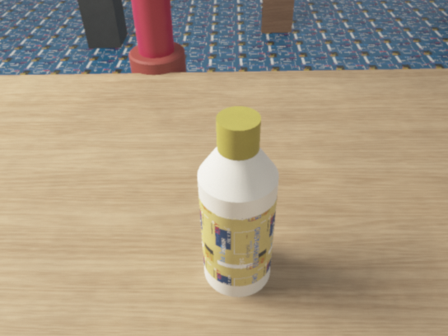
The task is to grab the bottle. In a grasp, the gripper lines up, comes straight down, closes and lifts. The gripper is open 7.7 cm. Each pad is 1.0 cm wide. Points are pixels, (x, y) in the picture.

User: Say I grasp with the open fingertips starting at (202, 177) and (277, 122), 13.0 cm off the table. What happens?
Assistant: It's held firmly, and lifts cleanly.
